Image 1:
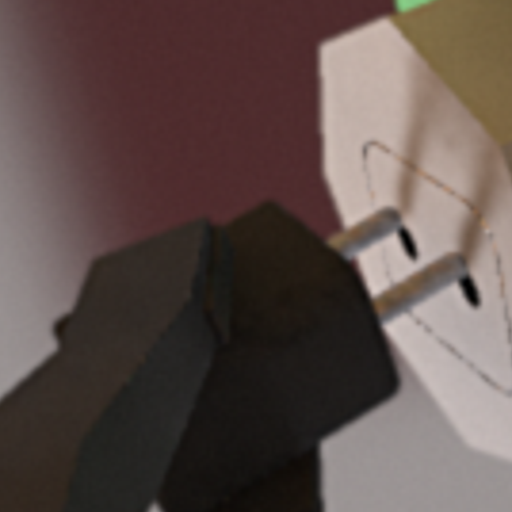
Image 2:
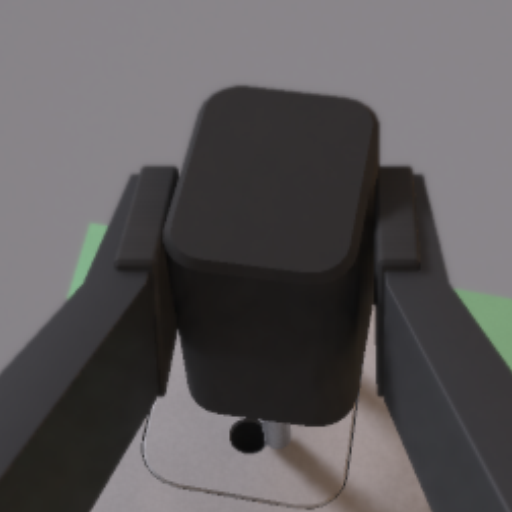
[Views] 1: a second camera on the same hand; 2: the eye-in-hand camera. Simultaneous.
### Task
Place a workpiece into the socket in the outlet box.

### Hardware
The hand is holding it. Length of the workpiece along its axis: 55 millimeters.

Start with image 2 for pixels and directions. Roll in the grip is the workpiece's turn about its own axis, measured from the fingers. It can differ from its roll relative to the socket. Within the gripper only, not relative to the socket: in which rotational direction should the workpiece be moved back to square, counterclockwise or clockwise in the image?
Counterclockwise

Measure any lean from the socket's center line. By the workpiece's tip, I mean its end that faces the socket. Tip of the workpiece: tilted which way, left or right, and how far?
8° to the right

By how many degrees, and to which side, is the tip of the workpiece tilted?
8° to the right

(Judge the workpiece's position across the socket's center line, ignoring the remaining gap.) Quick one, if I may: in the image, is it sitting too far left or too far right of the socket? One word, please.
right

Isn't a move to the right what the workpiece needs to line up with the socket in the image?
No

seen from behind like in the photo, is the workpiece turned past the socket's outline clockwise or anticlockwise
clockwise

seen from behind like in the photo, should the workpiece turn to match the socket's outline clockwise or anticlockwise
anticlockwise

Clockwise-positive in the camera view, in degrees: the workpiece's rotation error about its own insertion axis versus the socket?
2°
